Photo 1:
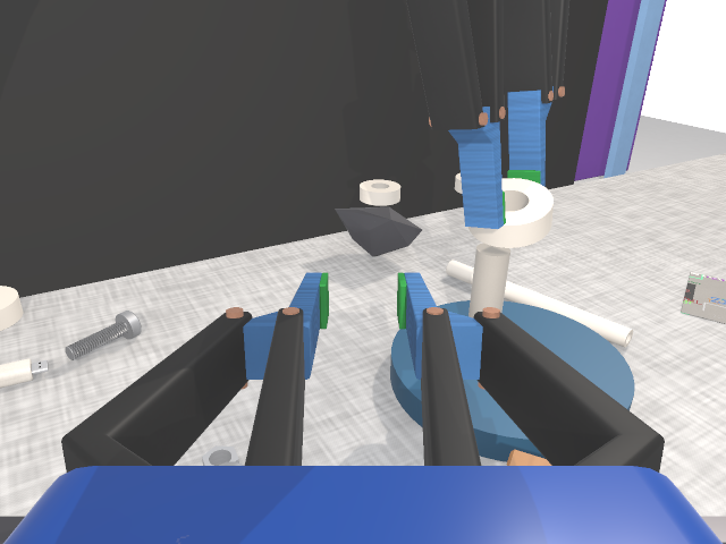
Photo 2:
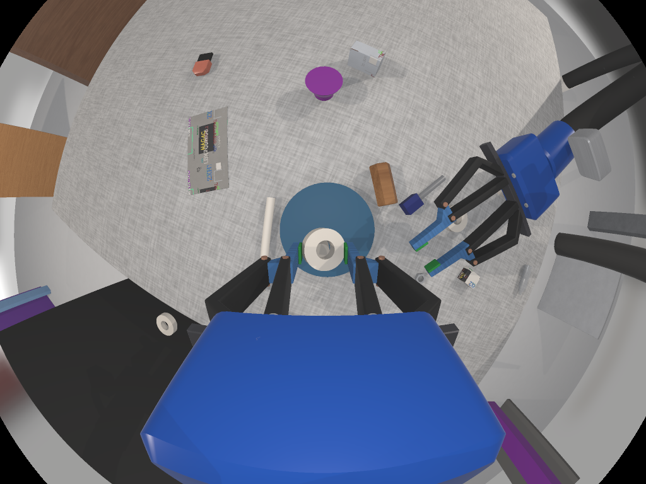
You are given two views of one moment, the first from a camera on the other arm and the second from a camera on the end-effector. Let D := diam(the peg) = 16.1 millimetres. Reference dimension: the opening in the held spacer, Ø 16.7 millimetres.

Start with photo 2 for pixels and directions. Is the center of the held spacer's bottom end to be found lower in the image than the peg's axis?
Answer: No
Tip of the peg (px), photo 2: (321, 251)
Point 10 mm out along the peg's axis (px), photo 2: (321, 253)
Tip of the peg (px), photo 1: (493, 249)
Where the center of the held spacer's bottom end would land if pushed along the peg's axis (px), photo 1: (505, 252)
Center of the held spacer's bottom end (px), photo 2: (321, 248)
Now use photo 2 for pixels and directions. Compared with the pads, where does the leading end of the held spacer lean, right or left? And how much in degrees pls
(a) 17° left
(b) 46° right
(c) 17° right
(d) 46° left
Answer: a
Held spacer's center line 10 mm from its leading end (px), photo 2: (324, 249)
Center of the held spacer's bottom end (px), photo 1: (509, 223)
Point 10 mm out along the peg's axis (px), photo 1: (496, 229)
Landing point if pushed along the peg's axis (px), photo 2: (321, 245)
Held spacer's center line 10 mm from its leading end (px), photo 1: (509, 205)
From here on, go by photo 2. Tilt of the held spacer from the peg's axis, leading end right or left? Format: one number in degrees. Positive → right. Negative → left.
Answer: -17
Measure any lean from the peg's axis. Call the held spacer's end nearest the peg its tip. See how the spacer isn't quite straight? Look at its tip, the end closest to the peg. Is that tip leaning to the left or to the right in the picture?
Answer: Left
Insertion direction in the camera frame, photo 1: [-0.02, 0.89, 0.45]
